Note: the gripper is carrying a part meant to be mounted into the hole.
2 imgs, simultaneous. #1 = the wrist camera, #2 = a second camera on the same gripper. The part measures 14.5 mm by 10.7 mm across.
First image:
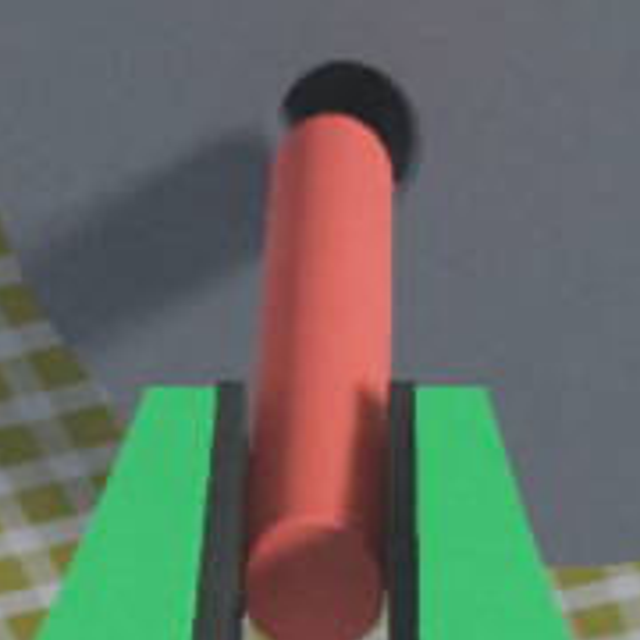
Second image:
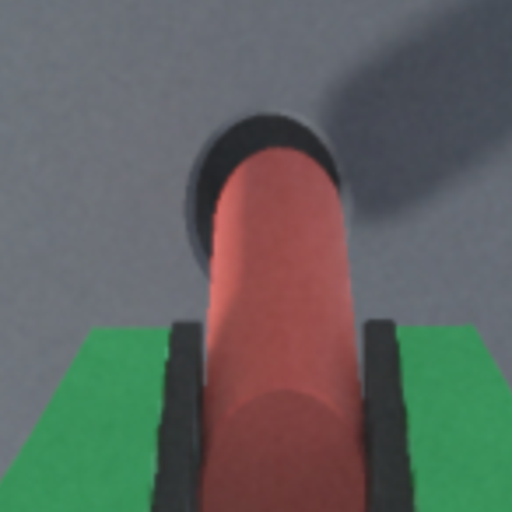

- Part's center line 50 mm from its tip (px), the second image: (284, 486)
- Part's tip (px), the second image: (279, 230)
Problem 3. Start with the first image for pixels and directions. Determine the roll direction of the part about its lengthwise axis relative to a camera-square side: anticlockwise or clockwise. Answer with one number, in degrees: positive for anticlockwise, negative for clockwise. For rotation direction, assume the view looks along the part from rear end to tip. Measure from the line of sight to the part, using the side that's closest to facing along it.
3
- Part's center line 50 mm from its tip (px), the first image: (313, 578)
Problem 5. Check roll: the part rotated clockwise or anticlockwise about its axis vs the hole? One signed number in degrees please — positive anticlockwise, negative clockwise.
0
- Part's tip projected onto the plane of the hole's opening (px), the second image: (279, 209)
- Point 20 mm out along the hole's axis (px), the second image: (268, 289)
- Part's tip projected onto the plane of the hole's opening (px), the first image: (333, 143)
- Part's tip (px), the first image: (332, 180)
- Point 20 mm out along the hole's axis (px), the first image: (338, 278)
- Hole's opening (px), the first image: (343, 143)
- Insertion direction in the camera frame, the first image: [0.01, -0.63, 0.78]
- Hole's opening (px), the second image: (268, 209)
